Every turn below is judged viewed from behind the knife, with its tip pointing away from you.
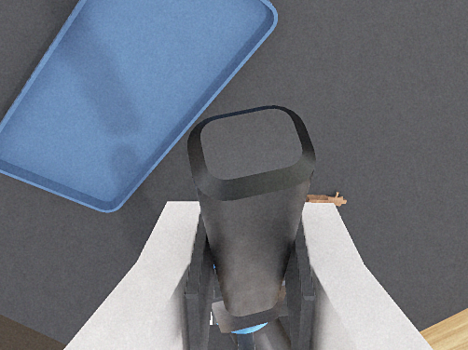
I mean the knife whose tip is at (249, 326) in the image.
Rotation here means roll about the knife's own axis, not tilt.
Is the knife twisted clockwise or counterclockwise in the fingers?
counterclockwise
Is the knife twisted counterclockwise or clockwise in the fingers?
counterclockwise
